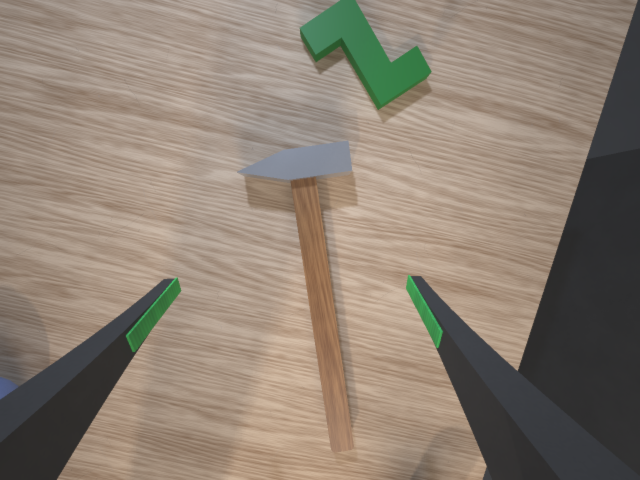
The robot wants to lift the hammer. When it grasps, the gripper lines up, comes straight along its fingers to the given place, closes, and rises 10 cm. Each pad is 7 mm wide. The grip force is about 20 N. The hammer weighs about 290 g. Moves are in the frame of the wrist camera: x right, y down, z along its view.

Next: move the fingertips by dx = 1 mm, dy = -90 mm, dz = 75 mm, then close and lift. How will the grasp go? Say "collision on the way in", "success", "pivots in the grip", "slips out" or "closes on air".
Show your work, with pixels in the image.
Open fingertips: (237, 137) and (372, 136)
Their height above the table: 27 mm
Way in: clear.
Between the pads: nothing. They close 5 mm short of it.
Answer: closes on air

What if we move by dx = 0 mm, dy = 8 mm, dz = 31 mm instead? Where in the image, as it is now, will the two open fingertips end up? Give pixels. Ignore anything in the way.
(210, 289) and (387, 287)

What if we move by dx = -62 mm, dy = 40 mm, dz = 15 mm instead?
(66, 362) and (266, 360)

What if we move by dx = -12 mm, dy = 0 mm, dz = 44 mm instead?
(198, 271) and (360, 270)

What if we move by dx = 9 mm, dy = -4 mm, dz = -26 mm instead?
(162, 285) and (460, 281)
